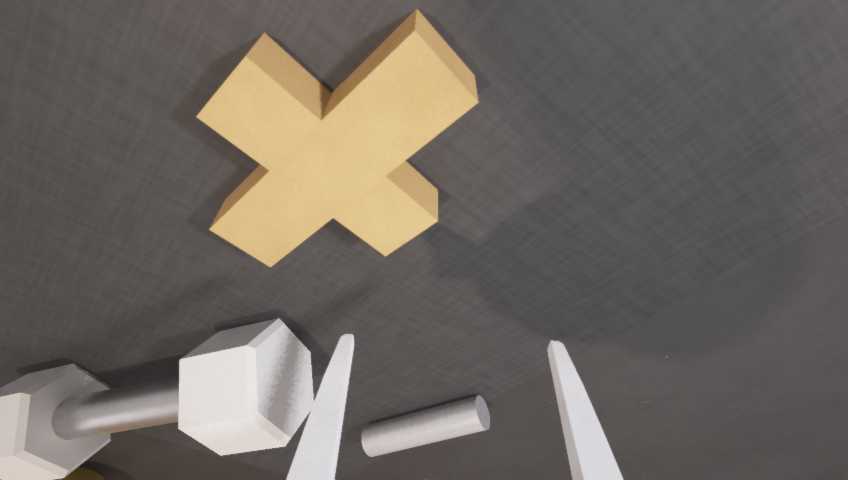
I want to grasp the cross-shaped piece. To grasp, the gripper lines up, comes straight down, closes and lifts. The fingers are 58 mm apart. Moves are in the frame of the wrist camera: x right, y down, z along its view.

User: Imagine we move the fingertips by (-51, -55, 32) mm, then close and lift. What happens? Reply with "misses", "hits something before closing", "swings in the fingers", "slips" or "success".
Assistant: hits something before closing

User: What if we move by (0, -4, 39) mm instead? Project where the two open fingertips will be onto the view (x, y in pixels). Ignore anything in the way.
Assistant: (369, 305) and (521, 310)

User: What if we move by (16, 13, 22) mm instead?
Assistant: (410, 363) and (578, 368)

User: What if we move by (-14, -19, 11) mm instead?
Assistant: (315, 271) and (496, 277)

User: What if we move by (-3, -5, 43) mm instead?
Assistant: (362, 300) and (510, 305)

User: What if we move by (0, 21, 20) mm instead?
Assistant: (362, 387) and (532, 392)

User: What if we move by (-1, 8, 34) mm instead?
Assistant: (366, 340) and (522, 345)
